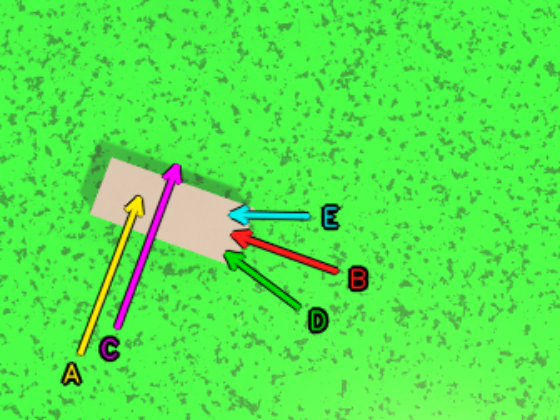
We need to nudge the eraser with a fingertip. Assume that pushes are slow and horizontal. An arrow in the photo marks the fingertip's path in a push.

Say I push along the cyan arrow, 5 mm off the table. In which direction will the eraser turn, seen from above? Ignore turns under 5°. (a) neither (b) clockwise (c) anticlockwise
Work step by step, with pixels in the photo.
The push goes from (307, 216) to (232, 214).
In the photo, it goes mostly left.
The center of mass is at (173, 212).
The push's line passes through the center of mass.
Pushing left, through the center of mass, slides it with almost no turn.
Answer: a
